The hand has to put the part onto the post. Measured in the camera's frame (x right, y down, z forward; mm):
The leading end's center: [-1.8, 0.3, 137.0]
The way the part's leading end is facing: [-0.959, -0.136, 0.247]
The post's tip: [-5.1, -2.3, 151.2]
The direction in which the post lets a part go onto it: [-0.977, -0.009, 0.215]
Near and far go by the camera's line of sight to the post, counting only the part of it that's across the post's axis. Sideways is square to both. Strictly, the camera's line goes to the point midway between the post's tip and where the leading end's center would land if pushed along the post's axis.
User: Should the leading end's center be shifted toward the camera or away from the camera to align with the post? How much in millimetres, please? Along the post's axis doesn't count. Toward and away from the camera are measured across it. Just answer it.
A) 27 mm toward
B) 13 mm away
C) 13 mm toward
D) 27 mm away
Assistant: B
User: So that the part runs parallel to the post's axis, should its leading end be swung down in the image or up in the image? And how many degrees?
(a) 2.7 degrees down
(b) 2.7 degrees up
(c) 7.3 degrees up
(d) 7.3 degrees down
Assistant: d
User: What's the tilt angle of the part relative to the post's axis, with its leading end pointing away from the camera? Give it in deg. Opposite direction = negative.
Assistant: 2.1
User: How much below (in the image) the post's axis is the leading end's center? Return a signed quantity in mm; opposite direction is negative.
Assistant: 3
